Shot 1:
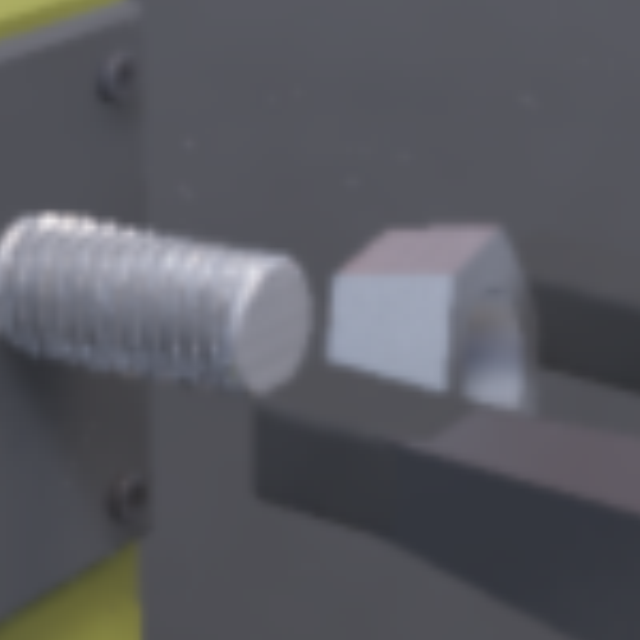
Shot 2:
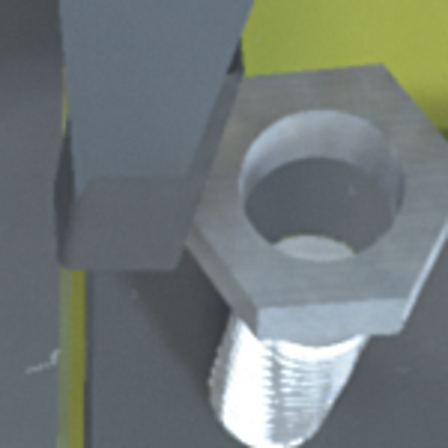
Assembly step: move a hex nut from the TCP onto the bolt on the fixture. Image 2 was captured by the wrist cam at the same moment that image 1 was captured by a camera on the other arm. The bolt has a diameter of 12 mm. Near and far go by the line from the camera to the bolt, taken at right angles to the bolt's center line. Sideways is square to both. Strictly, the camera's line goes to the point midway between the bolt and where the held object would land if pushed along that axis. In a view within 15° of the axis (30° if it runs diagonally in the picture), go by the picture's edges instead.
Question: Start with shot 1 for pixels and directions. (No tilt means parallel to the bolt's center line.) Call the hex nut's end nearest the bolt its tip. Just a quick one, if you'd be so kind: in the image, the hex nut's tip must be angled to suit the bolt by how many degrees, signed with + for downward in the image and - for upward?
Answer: -10°

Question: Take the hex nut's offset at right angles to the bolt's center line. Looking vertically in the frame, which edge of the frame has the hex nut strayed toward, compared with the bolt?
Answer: The bottom edge

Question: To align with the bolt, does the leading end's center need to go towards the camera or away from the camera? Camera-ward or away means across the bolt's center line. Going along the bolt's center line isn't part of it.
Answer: Towards

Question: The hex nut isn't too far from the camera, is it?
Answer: Yes, it is.

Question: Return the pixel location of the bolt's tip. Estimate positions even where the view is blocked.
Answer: [274, 329]

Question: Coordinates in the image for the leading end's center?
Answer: [376, 364]

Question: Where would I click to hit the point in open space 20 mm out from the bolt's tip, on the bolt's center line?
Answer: [488, 369]

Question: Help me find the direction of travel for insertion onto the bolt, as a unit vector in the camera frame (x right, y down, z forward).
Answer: [-0.90, -0.11, 0.41]

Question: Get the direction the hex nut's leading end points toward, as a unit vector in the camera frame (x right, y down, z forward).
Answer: [-0.95, 0.04, 0.31]

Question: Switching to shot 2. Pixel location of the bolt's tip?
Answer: [312, 292]

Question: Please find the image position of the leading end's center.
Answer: [316, 227]

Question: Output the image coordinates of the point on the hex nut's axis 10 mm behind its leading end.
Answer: [321, 185]

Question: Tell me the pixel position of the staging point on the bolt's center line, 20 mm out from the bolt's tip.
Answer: [358, 185]

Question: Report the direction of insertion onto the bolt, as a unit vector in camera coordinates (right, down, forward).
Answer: [0.06, 0.40, 0.91]

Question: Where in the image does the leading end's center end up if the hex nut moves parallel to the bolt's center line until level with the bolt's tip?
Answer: [298, 272]

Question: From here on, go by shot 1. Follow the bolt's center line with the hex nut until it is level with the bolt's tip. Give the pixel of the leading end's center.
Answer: [282, 346]

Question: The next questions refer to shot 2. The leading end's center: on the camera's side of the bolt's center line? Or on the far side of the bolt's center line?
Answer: Far side

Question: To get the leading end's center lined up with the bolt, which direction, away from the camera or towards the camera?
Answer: Towards
